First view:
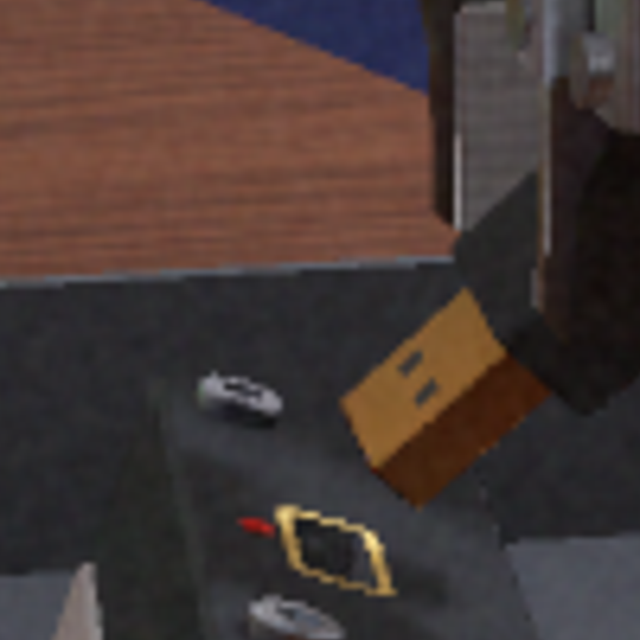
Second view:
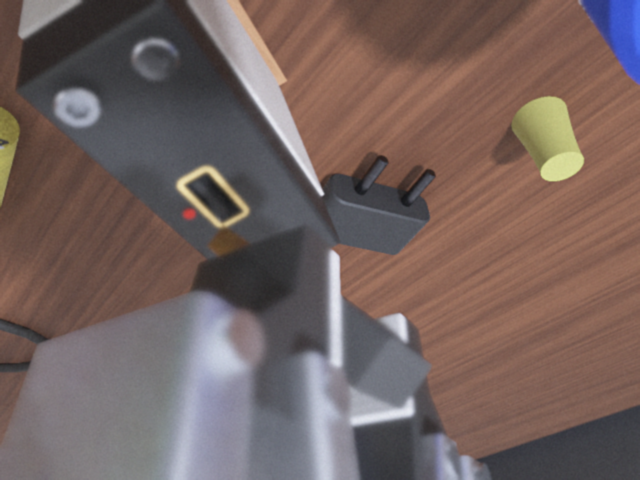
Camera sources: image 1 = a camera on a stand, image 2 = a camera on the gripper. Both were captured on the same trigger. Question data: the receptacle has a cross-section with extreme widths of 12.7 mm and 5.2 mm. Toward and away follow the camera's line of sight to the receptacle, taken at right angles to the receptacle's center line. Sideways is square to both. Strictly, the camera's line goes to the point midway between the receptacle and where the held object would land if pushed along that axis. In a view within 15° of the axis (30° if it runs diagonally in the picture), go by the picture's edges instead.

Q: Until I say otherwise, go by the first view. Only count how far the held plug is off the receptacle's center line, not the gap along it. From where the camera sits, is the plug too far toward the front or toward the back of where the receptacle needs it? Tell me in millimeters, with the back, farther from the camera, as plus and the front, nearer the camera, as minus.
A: -4.8 mm
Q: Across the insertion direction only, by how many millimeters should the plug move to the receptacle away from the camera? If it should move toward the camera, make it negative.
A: +4.8 mm
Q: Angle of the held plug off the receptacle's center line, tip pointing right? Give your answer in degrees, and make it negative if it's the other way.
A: -27
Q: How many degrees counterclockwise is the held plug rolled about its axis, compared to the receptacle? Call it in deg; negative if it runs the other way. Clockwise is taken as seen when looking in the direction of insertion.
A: 8
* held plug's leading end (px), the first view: (377, 456)
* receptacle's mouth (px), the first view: (334, 551)
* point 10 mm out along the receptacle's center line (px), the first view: (382, 417)
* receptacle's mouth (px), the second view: (214, 198)
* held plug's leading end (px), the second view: (235, 248)
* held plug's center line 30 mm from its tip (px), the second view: (355, 343)
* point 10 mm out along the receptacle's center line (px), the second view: (223, 239)
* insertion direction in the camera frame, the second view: [-0.27, -0.72, 0.63]
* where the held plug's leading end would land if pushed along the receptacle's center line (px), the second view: (227, 214)
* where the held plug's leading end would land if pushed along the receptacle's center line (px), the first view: (335, 572)
